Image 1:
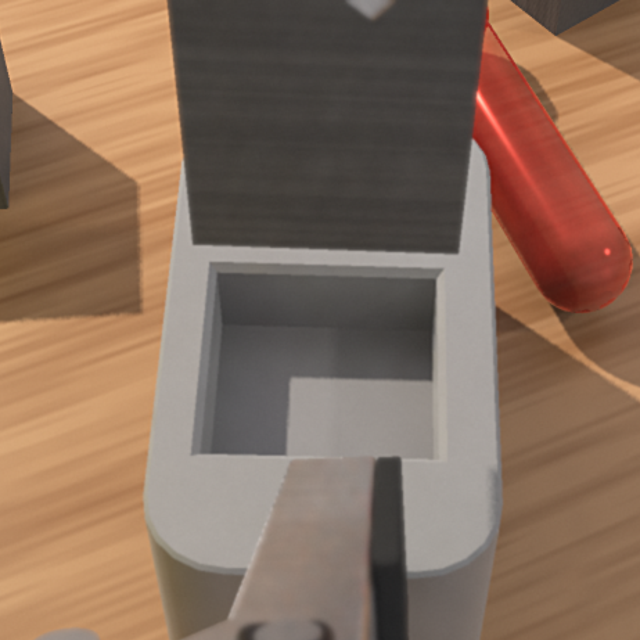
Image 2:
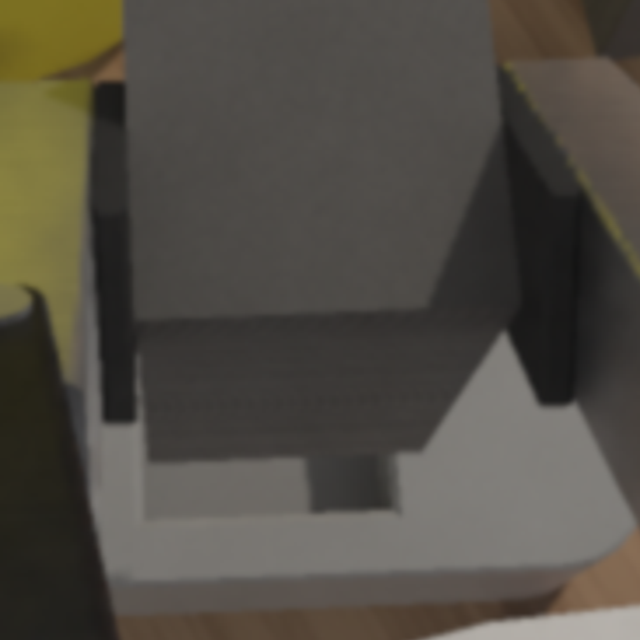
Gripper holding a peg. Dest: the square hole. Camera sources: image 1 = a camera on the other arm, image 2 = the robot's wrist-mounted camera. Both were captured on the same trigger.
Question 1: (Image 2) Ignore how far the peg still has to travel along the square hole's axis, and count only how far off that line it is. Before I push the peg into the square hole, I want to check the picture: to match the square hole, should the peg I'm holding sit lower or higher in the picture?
higher
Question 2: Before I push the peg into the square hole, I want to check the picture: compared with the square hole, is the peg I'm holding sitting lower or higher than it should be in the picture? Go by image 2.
lower
